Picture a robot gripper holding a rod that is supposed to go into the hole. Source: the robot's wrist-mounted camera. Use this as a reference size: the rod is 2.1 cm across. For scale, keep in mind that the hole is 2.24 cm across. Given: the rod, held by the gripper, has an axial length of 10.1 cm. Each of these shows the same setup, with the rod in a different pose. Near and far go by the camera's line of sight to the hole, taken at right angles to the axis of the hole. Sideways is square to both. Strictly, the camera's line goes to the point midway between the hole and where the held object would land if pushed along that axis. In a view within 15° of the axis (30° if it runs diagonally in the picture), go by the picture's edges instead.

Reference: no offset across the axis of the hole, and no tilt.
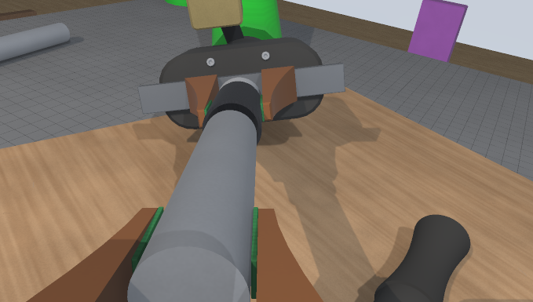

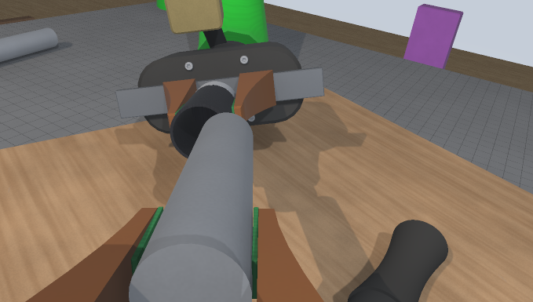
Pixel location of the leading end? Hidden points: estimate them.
[226, 138]
